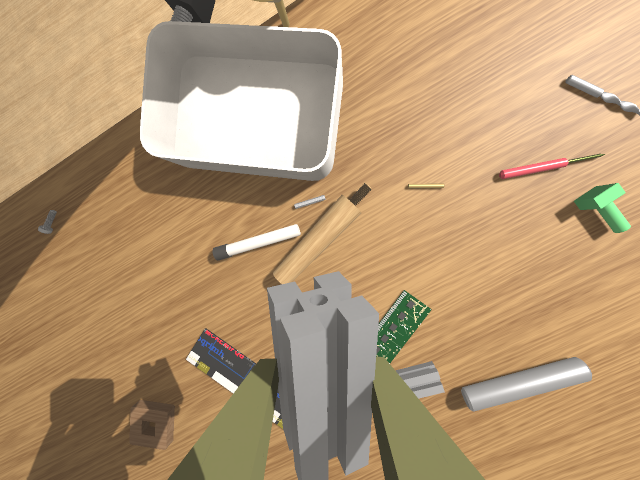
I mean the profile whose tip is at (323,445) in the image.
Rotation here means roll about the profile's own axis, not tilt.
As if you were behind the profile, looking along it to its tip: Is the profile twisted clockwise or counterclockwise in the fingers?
Counterclockwise
